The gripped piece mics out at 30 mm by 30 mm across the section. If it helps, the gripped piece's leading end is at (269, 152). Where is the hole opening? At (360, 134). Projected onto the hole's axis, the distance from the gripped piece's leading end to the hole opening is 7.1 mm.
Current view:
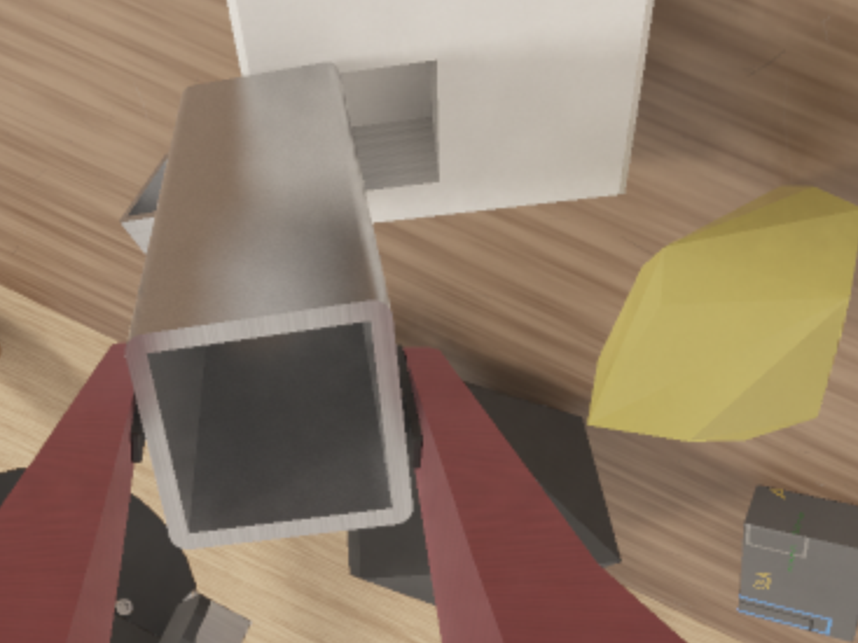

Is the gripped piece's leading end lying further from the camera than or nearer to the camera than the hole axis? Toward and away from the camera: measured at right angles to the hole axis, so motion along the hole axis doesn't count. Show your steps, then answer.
Leading end at (269, 152), hole at (360, 134)
Gap along the axis ≈ 7.1 mm
Pushed straight in, it lands at (269, 127)
Its miss has a component of 12.9 px nearer to the camera
Scale that way ≈ 3.99 px/mm
Offset = 12.9 / 3.99 = 3.2 mm
=> Nearer
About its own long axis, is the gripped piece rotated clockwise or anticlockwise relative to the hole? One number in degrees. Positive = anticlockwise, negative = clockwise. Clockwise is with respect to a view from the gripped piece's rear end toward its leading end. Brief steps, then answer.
Across its leading end, its midline runs from (193, 164) to (347, 139)
Matched to the hole, that would run from (193, 164) to (347, 139)
So it's rolled about 0°
=> 0
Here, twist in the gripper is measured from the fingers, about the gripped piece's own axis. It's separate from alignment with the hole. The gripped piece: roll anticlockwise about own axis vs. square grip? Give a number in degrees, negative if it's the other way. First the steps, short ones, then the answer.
Across its leading end, its midline runs from (193, 164) to (347, 139)
Square in the fingers, that would run from (192, 151) to (347, 153)
So it's rolled about 10° anticlockwise
=> +10
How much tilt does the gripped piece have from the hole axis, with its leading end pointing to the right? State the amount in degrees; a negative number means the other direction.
-2
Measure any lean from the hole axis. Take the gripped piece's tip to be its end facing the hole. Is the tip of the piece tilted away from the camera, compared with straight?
Yes
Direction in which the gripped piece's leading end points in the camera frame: [0.04, -0.54, 0.84]
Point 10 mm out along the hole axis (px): (362, 169)
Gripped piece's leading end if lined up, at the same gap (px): (361, 159)
